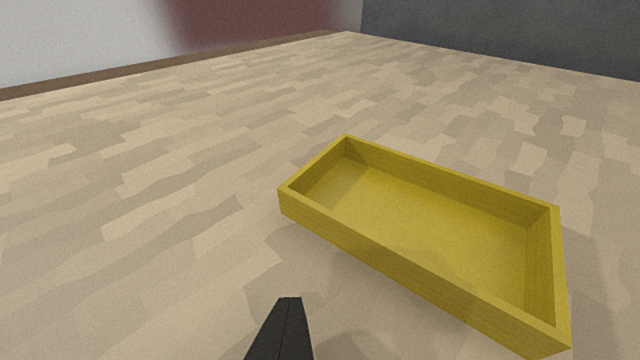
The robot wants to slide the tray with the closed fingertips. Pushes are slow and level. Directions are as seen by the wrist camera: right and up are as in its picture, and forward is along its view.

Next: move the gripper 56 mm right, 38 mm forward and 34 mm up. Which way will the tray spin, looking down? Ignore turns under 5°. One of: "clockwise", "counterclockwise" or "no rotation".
no rotation
